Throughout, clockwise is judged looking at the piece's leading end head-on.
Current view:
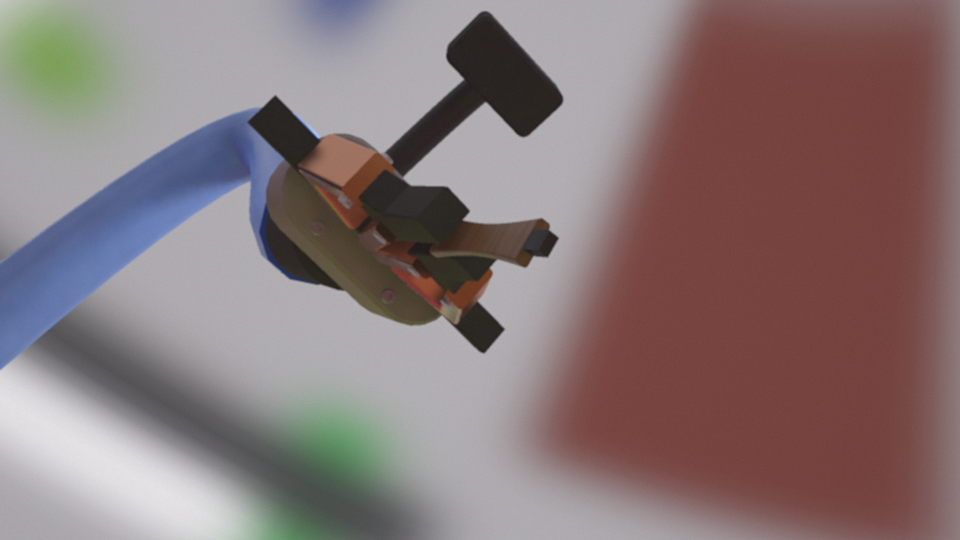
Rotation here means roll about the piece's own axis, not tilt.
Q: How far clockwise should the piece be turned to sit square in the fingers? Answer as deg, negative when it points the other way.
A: 11
